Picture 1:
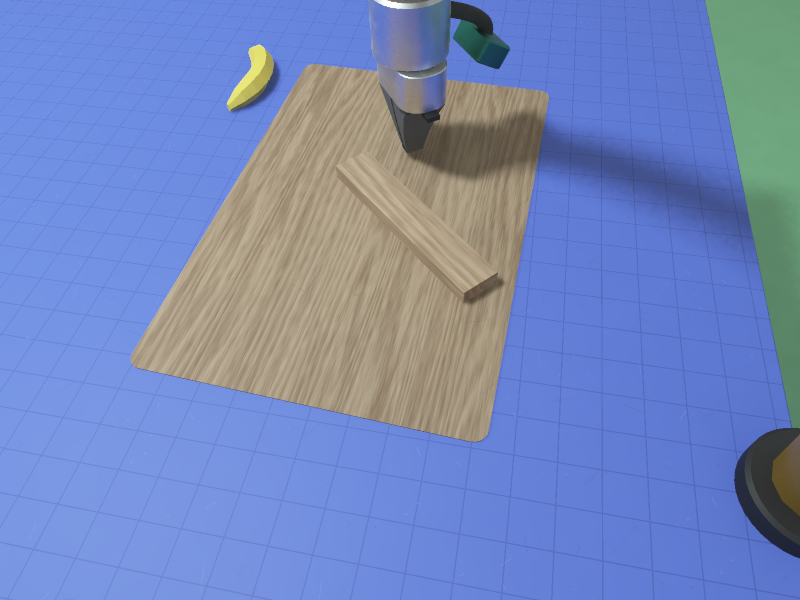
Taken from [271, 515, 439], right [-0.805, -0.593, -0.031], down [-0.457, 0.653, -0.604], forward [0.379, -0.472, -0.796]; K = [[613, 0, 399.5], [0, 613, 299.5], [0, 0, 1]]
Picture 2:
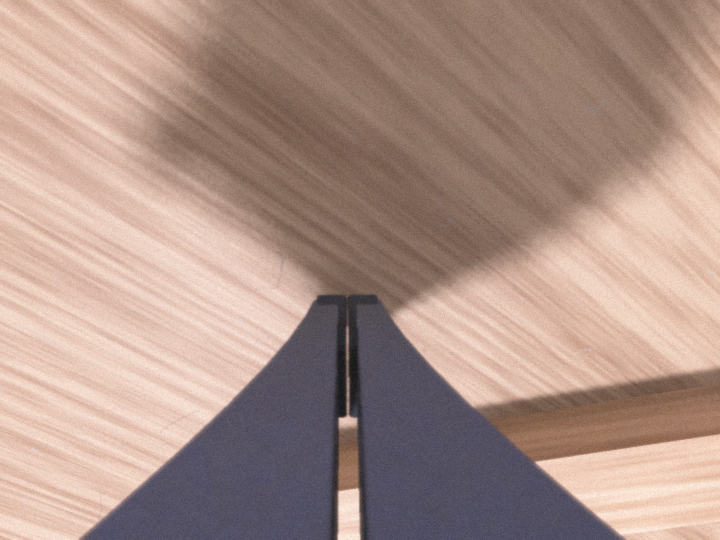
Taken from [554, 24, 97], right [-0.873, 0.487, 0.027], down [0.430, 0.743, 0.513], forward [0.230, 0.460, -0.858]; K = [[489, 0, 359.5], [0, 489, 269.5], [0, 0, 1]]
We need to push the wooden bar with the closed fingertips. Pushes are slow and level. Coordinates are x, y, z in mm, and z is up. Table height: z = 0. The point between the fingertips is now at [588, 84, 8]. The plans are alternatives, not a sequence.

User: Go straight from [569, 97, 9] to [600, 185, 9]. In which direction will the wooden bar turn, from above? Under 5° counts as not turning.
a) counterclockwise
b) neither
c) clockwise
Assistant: a

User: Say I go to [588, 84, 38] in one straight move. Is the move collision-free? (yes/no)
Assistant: yes

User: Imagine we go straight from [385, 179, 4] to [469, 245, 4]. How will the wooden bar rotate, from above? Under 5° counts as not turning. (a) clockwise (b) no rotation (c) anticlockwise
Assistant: a

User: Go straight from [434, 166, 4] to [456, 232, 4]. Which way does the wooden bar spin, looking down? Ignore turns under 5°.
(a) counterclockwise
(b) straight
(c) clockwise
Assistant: c

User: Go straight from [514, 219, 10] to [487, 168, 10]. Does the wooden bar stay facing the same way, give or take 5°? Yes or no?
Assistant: No

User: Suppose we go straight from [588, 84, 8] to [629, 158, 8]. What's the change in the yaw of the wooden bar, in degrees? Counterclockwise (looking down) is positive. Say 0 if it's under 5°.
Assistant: 19

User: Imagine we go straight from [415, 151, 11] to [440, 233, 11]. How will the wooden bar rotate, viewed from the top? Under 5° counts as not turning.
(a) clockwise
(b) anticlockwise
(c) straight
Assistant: a

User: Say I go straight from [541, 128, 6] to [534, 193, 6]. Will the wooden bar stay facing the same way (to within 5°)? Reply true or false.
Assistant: false

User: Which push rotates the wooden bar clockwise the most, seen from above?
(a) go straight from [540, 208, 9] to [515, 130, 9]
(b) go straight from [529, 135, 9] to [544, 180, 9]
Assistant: (a)

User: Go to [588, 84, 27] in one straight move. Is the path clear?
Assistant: Yes

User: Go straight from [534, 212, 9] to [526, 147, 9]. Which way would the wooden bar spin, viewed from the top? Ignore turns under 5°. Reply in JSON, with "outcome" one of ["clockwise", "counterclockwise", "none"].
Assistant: {"outcome": "clockwise"}

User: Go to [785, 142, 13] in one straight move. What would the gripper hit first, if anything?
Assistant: Nothing

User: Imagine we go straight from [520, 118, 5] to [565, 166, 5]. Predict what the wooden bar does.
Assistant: It slides, and turns counterclockwise by about 20° (seen from above).
